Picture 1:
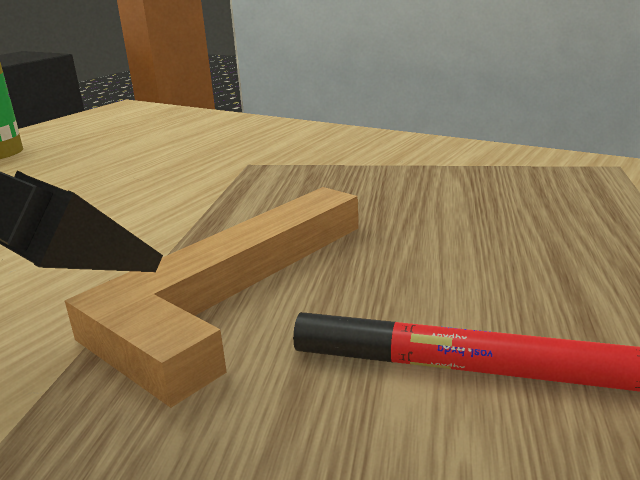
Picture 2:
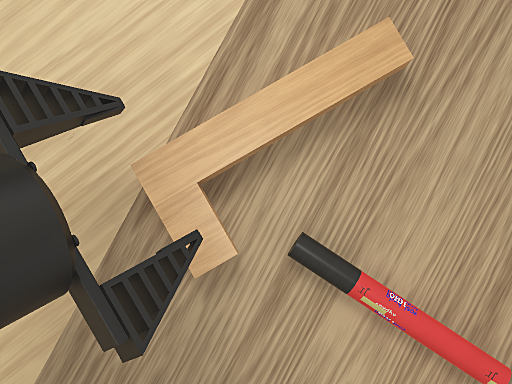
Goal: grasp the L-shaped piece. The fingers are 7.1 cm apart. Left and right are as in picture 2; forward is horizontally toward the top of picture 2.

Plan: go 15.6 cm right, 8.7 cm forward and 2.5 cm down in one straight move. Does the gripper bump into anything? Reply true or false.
false
